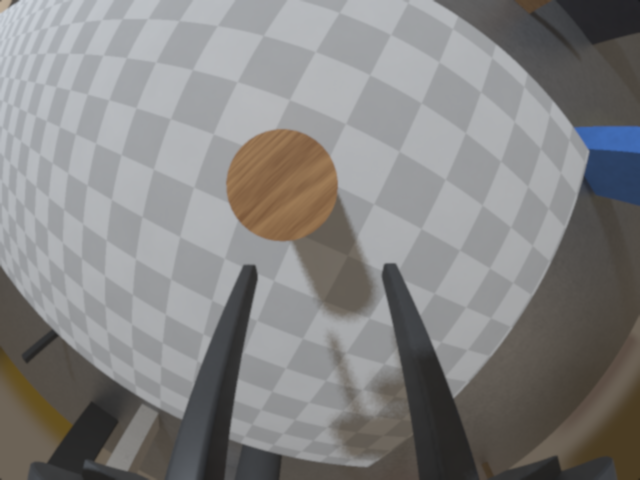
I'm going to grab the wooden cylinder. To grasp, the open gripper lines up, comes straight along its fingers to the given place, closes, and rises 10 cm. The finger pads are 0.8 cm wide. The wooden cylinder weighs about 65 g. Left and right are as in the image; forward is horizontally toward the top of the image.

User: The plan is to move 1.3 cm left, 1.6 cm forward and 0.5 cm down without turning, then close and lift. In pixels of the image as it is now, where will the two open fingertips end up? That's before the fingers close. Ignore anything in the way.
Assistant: [226, 228] and [350, 226]

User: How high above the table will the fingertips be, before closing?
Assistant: 7.6 cm

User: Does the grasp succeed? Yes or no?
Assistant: No

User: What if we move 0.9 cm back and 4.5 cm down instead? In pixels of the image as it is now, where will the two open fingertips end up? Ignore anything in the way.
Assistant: [276, 254] and [362, 254]

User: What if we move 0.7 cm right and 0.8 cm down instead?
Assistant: [278, 263] and [394, 262]

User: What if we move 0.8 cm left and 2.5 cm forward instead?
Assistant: [230, 207] and [364, 205]

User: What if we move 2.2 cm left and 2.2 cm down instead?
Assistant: [223, 252] and [324, 252]

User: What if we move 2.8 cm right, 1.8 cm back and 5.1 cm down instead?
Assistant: [325, 265] and [403, 264]

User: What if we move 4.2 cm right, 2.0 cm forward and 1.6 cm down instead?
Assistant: [361, 212] and [460, 214]

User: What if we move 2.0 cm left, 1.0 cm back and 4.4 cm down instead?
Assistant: [242, 255] and [326, 255]
